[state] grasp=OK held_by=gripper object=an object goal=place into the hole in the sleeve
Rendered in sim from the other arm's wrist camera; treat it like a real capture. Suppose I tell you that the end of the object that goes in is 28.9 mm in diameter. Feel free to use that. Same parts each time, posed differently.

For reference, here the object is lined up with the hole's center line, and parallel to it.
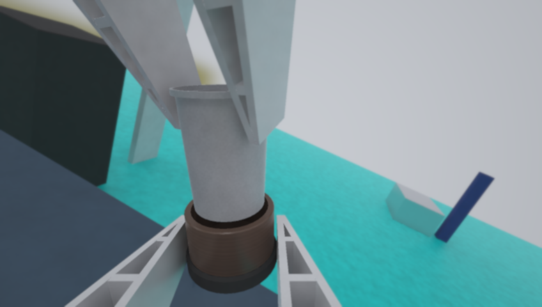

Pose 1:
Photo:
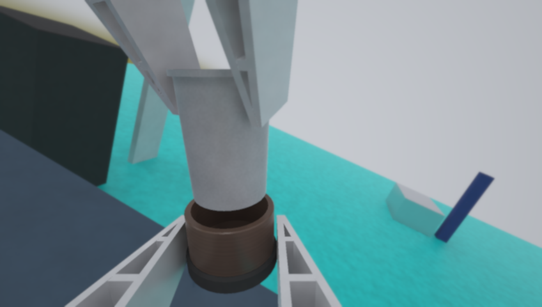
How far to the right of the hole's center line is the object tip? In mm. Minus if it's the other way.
0
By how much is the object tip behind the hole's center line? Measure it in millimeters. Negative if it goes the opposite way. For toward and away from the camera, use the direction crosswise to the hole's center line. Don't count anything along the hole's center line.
-2
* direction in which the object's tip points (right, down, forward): [0.00, 0.94, 0.33]

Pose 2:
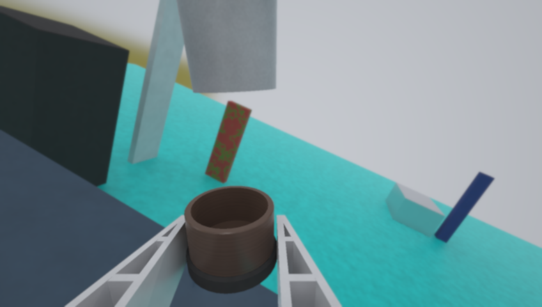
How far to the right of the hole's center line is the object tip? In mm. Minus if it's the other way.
+4
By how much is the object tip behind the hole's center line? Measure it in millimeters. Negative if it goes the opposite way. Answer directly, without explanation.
-3
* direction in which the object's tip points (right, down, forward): [0.04, 0.95, 0.30]

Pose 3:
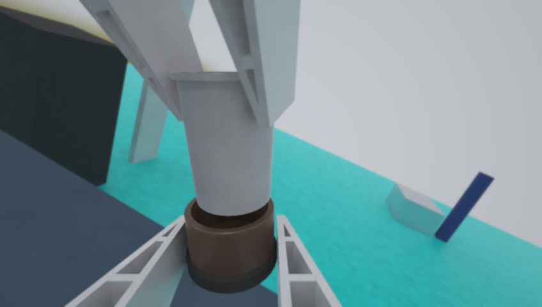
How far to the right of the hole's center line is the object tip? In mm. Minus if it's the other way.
+2
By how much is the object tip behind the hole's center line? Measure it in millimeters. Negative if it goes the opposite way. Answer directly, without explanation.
-4
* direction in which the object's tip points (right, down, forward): [0.00, 0.94, 0.33]

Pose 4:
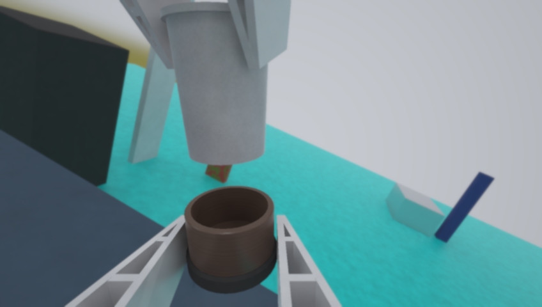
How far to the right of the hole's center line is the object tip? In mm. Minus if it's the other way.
0
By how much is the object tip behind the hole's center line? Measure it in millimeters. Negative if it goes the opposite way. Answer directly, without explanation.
0
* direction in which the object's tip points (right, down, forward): [0.00, 0.94, 0.33]

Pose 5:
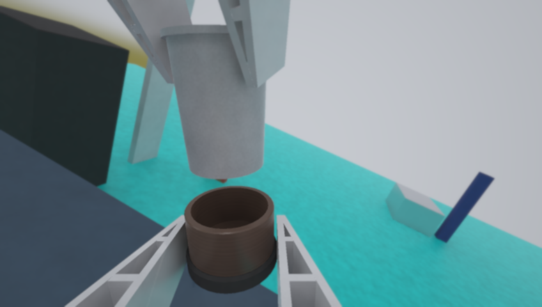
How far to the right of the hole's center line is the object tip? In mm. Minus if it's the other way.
0
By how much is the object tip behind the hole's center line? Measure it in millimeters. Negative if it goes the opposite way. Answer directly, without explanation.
0
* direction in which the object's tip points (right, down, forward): [0.00, 0.94, 0.34]

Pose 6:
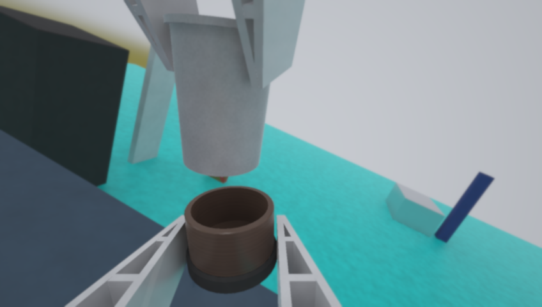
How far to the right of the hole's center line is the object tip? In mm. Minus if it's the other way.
-2
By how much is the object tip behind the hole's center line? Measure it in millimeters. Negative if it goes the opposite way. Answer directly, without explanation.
-1
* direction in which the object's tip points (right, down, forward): [-0.10, 0.92, 0.38]

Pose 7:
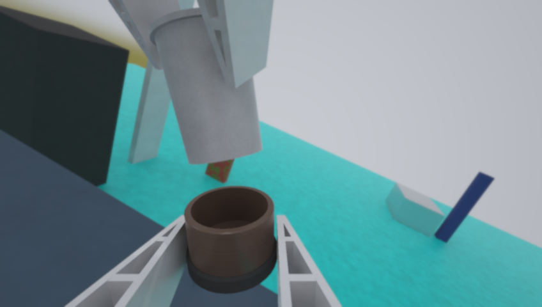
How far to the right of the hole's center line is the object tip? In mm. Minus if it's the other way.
0
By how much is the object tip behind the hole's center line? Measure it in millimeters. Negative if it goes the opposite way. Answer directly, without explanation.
0
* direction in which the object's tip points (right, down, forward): [0.17, 0.98, 0.14]
